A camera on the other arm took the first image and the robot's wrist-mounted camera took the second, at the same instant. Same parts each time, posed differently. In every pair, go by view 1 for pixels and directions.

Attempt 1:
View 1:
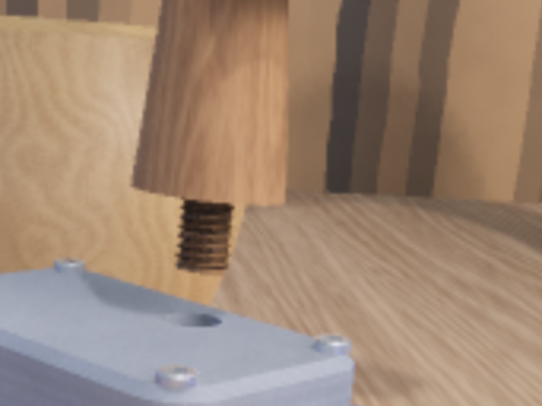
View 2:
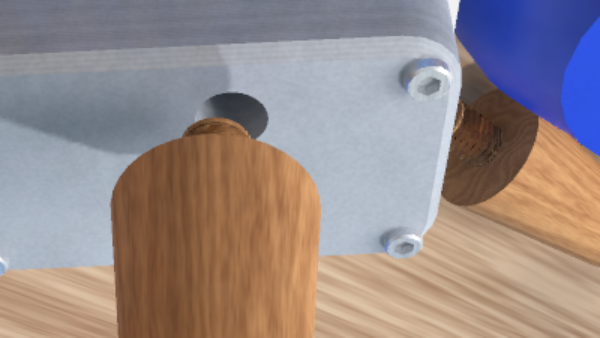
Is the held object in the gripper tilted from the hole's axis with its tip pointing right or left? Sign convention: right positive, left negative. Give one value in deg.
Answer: -2.2
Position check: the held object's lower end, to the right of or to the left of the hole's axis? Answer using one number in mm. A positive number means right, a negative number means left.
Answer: +1.2
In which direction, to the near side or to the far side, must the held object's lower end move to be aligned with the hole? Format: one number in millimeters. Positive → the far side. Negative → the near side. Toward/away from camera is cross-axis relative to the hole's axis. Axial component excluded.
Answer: -4.1
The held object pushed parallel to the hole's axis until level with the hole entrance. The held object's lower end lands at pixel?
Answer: (199, 314)

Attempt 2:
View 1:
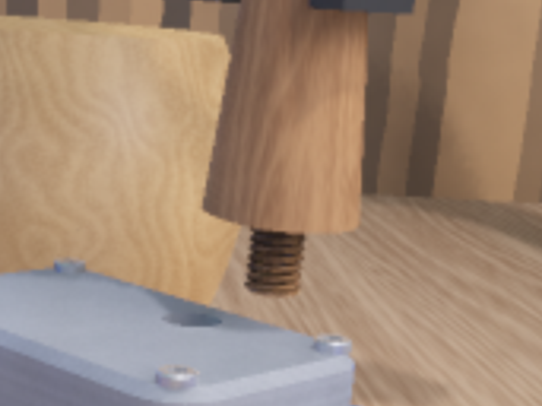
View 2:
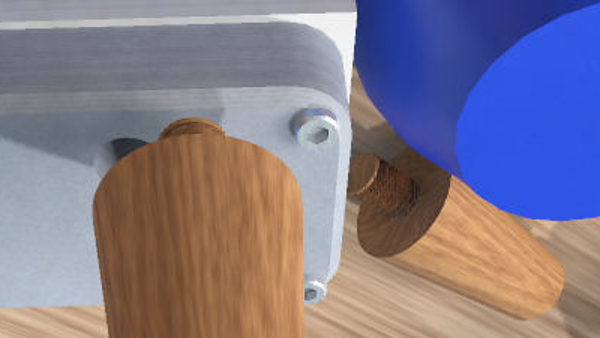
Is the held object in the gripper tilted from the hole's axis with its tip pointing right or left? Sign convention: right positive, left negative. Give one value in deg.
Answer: -2.0
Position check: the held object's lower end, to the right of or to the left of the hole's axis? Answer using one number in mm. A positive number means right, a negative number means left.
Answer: +13.7
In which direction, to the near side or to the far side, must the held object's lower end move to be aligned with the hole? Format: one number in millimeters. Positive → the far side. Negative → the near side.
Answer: 0.0
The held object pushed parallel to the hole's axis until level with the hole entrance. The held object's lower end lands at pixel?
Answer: (269, 325)

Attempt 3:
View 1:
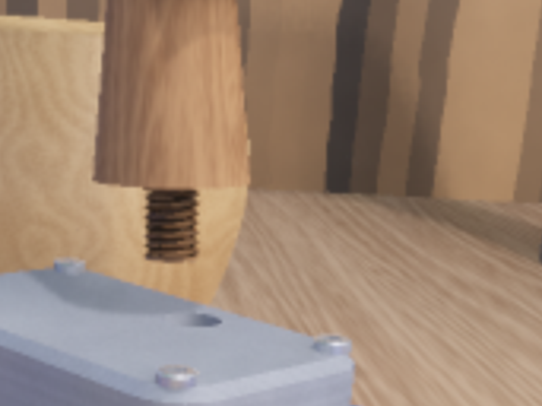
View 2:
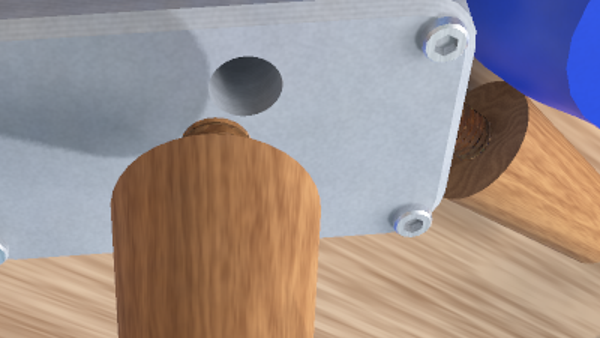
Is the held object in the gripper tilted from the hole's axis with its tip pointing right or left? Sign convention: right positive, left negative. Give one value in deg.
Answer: +2.5
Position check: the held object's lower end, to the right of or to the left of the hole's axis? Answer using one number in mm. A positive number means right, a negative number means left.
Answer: -4.1
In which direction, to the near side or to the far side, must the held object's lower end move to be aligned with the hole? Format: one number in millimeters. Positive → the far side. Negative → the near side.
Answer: -2.8
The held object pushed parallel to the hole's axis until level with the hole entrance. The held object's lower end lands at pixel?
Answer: (168, 314)
